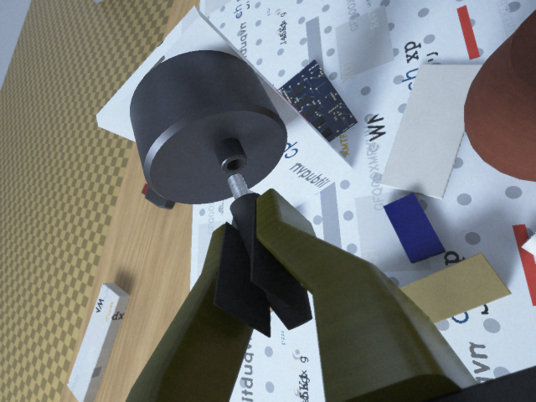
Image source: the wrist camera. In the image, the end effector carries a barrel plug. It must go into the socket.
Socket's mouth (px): (234, 164)
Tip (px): (234, 177)
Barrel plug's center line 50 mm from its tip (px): (299, 321)
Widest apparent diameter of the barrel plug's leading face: 11 px
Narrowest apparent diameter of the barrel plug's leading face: 6 px
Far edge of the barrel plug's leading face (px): (235, 180)
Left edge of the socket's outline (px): (226, 168)
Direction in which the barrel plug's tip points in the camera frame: [-0.39, -0.79, 0.47]
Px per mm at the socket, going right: 2.7
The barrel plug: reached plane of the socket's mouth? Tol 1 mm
No
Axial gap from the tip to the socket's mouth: 7 mm
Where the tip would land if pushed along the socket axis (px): (227, 160)
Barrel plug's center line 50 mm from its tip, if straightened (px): (295, 323)
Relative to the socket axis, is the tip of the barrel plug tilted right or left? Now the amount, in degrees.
Left, 1°
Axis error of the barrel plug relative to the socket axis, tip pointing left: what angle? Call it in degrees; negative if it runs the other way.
1
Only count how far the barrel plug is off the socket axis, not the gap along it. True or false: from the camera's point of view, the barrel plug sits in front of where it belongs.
True
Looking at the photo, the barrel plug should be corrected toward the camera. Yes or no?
No
